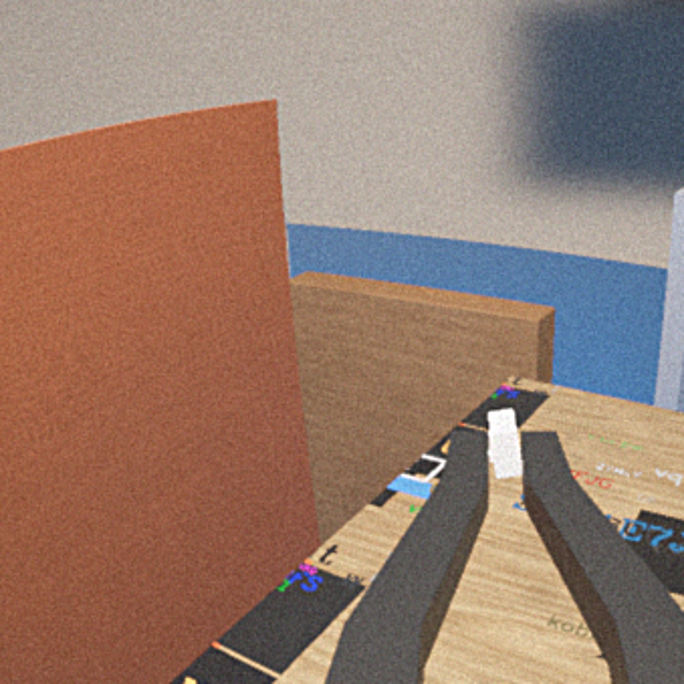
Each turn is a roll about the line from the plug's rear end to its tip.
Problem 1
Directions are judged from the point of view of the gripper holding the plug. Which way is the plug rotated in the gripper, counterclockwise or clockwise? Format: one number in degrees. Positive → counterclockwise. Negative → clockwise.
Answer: 9
